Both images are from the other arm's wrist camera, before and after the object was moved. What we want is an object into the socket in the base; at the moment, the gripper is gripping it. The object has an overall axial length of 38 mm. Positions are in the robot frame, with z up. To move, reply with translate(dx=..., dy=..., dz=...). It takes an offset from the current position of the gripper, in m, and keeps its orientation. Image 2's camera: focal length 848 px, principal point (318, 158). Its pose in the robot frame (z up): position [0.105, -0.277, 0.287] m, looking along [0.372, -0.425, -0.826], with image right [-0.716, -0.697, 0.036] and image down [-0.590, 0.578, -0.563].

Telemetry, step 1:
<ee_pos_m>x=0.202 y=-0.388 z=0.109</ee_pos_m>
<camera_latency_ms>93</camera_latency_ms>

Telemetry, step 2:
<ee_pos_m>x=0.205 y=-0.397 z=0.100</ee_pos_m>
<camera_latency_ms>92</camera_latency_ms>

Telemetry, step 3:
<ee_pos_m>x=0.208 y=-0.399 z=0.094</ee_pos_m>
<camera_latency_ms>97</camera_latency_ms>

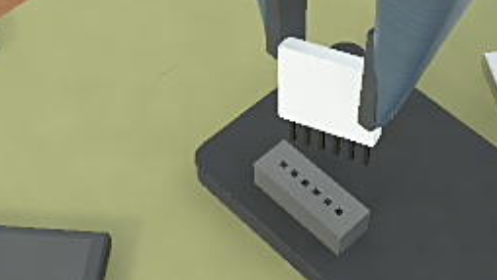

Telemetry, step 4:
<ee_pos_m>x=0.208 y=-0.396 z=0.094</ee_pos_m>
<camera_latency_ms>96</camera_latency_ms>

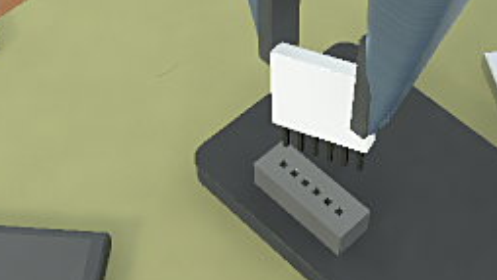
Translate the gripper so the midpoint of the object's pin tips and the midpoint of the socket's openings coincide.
translate(dx=0.000, dy=0.004, dz=-0.013)

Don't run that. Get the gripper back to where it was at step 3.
translate(dx=0.000, dy=-0.003, dz=0.000)
